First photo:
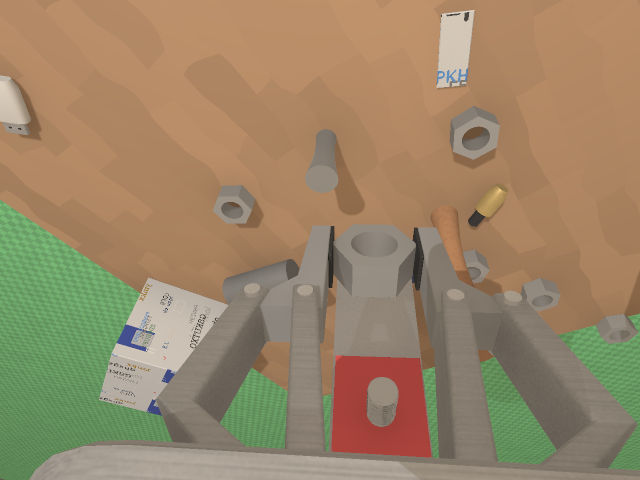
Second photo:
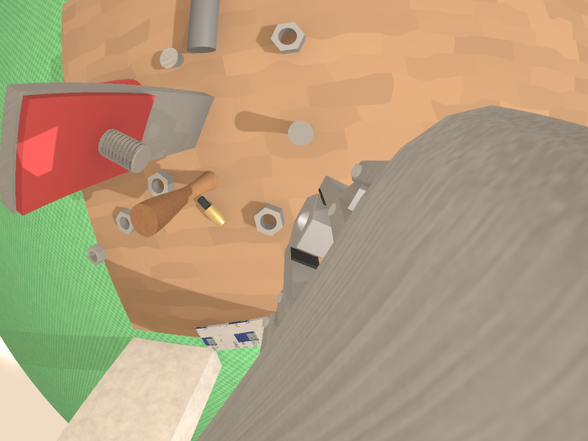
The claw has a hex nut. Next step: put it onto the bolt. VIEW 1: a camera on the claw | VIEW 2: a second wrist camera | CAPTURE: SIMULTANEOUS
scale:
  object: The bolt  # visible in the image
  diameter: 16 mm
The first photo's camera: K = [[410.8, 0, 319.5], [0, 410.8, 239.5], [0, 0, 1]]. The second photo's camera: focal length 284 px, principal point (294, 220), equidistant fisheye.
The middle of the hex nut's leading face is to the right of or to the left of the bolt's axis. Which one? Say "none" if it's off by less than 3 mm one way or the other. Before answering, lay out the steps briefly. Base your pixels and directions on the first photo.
Leading end at (372, 274), bolt at (383, 390)
Gap along the axis ≈ 85.1 mm
Pushed straight on, it lands at (367, 385)
Its miss has a component of 16.2 px to the left
Scale that way ≈ 2.0 px/mm
Offset = 16.2 / 2.0 = 8.1 mm
Answer: Left
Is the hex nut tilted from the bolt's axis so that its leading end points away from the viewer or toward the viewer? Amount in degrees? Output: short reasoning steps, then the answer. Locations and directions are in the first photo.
Leading end at (372, 274)
10 mm back along its center line: (373, 252)
If it were straight, that would be at (373, 255)
The difference has a component of 3.6 px away from the viewer
At about 2.04 px/mm, that's 3.6 / 2.04 = 1.8 mm
Its back end leans asin(1.8 / 10) = 10° that way, so its leading end points toward the viewer
Answer: Toward, 10 degrees
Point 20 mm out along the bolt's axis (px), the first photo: (385, 370)
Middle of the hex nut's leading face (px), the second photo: (302, 220)
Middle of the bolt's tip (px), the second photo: (142, 159)
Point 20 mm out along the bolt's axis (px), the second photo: (172, 175)
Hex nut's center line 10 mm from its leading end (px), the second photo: (321, 228)
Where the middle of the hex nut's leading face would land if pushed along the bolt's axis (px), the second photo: (148, 144)
